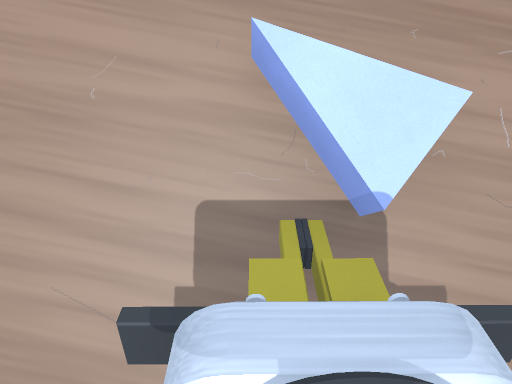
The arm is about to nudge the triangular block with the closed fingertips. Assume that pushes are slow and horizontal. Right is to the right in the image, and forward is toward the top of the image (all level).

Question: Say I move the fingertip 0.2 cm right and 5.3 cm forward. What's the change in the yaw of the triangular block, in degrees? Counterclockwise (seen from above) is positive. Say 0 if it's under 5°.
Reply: -10

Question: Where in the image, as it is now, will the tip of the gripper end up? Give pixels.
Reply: (303, 96)

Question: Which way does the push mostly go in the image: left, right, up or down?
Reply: up
